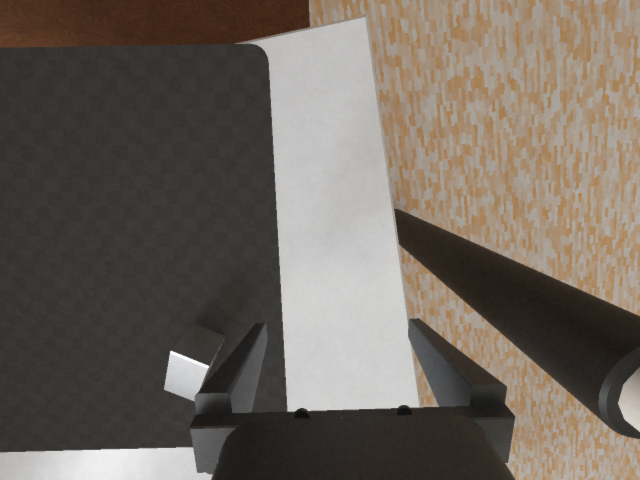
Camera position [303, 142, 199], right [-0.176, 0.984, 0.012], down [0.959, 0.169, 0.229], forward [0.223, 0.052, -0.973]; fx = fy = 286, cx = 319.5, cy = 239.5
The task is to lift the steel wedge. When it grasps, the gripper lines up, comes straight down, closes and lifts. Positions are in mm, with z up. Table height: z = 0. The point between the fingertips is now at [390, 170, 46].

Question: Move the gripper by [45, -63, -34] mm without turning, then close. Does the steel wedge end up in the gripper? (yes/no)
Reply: no

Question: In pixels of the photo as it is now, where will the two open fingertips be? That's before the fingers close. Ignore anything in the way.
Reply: [180, 348] and [295, 344]

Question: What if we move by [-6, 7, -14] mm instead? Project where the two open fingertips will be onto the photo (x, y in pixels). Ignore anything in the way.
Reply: [282, 313] and [414, 309]
